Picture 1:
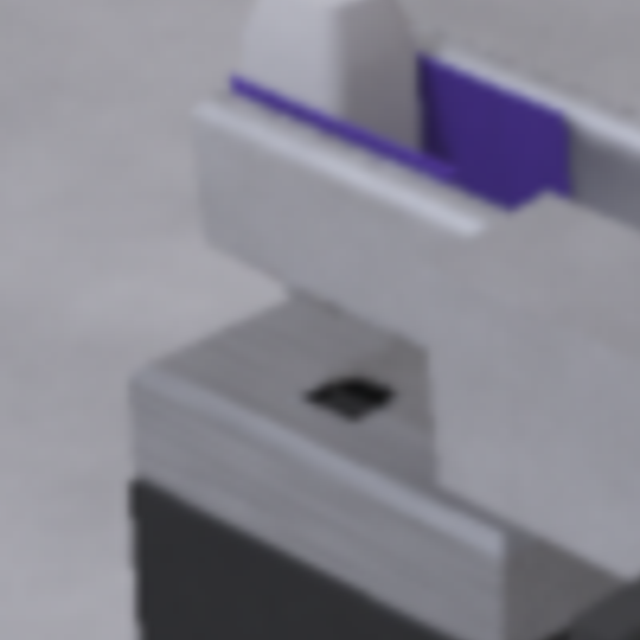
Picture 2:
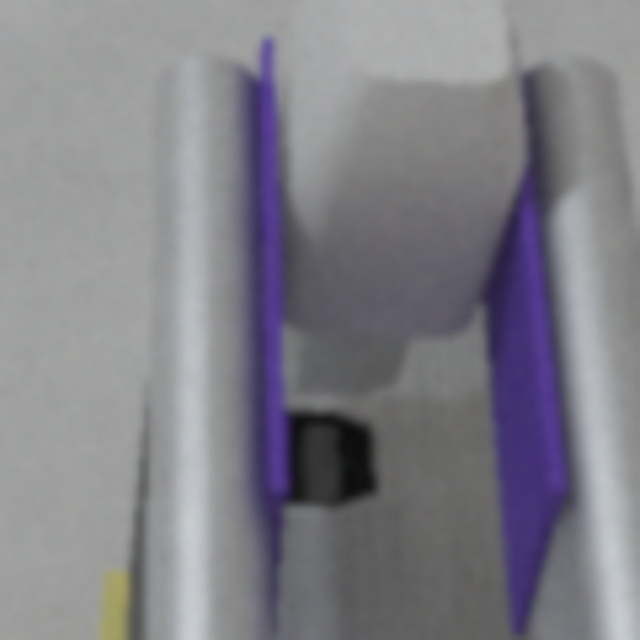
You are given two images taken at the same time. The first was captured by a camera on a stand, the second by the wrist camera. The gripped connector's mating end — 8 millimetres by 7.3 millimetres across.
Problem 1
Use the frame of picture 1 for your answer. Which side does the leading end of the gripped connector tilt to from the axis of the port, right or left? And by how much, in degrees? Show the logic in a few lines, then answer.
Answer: Leading end at (335, 294)
30 mm back along its center line: (328, 27)
If it were straight, that would be at (326, 27)
The difference has a component of 2.6 px right
At about 10.01 px/mm, that's 2.6 / 10.01 = 0.3 mm
Its top leans asin(0.3 / 30) = 1° that way, so its leading end points left
Answer: 1° left
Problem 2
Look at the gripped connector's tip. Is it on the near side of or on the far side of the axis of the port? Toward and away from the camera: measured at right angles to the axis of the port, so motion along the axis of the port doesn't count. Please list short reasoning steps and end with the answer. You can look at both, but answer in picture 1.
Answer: Picture 1: leading end at (335, 294), port at (352, 397)
Picture 2: leading end at (343, 349), port at (324, 458)
Let g be the gap along the axis, d the offset away from picture 1's camera, and s the offset to the right in picture 1
s ≈ -1.3 mm
In picture 1 it looks 10.6 mm out along the axis: 0.88 g + 0.48 d = 10.6
In picture 2 it looks -0.4 mm across the axis (right is positive): 0.48 d + 0.88 s = -0.4
Solving: g = 11.2 mm, d = 1.6 mm
Answer: Far side
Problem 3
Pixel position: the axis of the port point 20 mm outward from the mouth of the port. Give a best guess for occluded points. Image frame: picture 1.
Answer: (346, 224)
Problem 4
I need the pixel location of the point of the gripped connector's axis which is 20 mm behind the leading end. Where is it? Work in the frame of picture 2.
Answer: (386, 173)
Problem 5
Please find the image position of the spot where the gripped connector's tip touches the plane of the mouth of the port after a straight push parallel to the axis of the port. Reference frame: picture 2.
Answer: (324, 434)
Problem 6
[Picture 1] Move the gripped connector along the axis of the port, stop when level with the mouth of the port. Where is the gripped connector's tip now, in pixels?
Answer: (339, 390)
